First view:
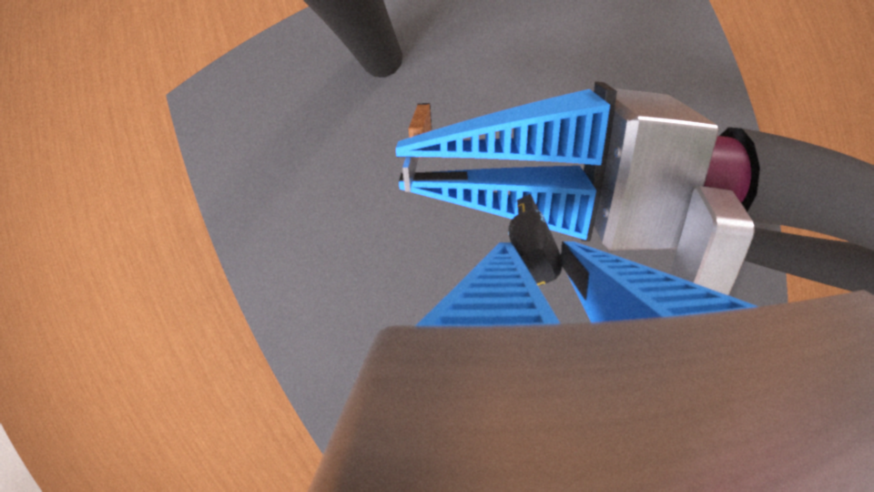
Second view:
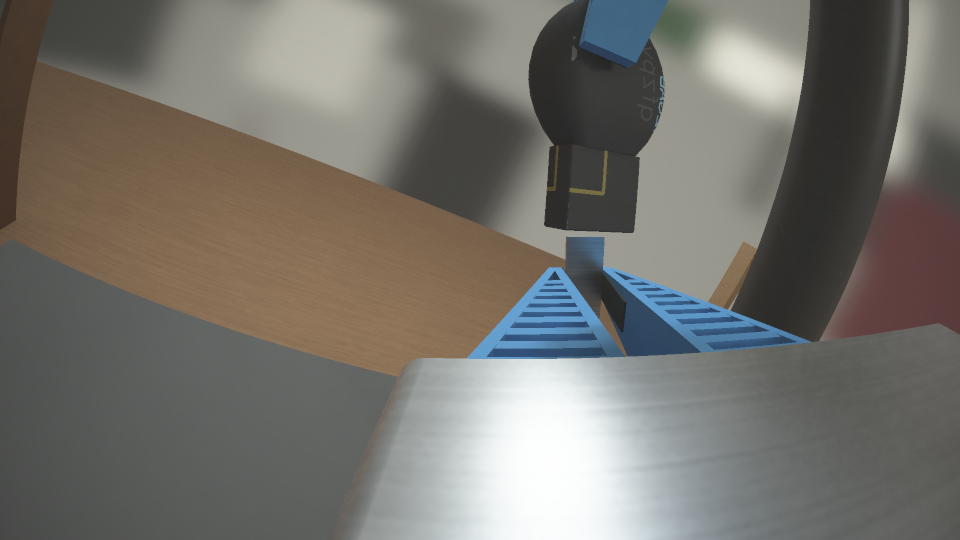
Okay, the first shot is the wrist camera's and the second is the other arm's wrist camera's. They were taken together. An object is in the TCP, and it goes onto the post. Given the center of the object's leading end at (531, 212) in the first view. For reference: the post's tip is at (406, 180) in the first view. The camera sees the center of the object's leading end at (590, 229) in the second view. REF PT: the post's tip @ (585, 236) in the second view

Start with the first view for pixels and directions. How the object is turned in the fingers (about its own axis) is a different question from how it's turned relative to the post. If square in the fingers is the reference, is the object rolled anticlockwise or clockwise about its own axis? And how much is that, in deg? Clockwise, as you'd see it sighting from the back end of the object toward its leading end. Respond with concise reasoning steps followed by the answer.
Across its leading end, its midline runs from (523, 215) to (538, 209)
Square in the fingers, that would run from (523, 211) to (538, 212)
So it's rolled about 27° anticlockwise
Final answer: 27° anticlockwise

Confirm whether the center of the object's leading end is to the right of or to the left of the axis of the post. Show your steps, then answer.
Leading end at (531, 212), post at (406, 180)
Gap along the axis ≈ 12.1 mm
Pushed straight on, it lands at (527, 199)
Its miss has a component of 121.6 px to the right
Scale that way ≈ 2.05 px/mm
Offset = 121.6 / 2.05 = 59.3 mm
Final answer: Right

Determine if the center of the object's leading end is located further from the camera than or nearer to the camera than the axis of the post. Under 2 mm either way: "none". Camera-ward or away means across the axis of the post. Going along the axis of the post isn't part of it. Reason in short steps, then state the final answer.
The first view: leading end at (531, 212), post at (406, 180)
The second view: leading end at (590, 229), post at (585, 236)
Let g be the gap along the axis, d the offset away from the first view's camera, and s the offset to the right in the first view
s ≈ 59.3 mm
In the first view it looks -1.8 mm out along the axis: 0.47 g + 0.83 d - 0.3 s = -1.8
In the second view it looks 1.3 mm out along the axis: 0.98 g - 0.04 d - 0.17 s = 1.3
Solving: g = 12.1 mm, d = 12.4 mm
Final answer: Further

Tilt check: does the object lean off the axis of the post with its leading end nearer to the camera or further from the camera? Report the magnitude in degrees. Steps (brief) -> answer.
If it were straight, the object would be seen about 33° from end-on
It's seen about 28° from end-on
Its back end leans 33 - 28 = 5° nearer to the camera, so its leading end points further from the camera
Final answer: 5° further

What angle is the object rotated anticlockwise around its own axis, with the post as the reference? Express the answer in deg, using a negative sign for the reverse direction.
27

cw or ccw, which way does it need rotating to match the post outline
cw

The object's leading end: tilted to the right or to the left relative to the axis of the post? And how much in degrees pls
5° right

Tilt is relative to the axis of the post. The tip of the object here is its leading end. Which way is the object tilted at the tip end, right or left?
Right
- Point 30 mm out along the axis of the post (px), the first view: (397, 212)
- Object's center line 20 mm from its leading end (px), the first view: (534, 233)
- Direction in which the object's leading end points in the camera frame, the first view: [0.14, -0.52, 0.84]
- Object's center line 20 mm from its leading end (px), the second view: (597, 129)
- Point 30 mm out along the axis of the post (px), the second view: (586, 147)
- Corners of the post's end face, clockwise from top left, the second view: (565, 235), (602, 235), (604, 236), (567, 236)
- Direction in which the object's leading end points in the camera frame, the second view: [-0.06, 0.99, 0.16]
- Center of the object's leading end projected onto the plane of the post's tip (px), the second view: (587, 288)
